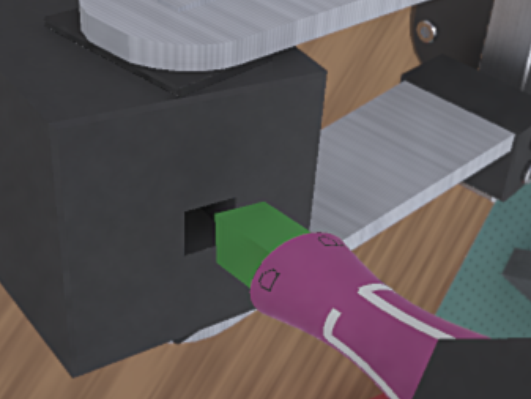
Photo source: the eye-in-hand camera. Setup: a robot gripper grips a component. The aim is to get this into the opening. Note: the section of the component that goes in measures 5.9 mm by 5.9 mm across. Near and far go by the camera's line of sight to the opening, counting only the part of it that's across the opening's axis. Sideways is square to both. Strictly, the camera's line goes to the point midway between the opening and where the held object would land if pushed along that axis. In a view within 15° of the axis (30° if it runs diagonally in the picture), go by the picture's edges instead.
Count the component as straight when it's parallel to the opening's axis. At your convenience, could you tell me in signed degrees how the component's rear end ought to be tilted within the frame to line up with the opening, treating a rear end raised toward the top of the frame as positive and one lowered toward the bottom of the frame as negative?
-6°
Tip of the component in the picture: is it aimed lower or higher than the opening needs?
lower
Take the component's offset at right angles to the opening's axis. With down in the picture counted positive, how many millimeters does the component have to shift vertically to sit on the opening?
2 mm
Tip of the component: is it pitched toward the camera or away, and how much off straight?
Away, 8°
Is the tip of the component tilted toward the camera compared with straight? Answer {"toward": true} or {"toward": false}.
{"toward": false}
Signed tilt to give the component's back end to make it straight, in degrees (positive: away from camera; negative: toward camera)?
+8°
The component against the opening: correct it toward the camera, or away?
away
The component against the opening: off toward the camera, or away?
toward the camera
